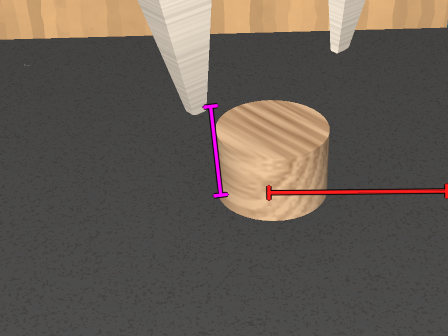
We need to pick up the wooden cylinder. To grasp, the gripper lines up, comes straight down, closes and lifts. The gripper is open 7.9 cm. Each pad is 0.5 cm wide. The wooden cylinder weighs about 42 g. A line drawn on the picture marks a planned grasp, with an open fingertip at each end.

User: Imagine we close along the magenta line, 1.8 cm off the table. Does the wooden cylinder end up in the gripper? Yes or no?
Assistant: No
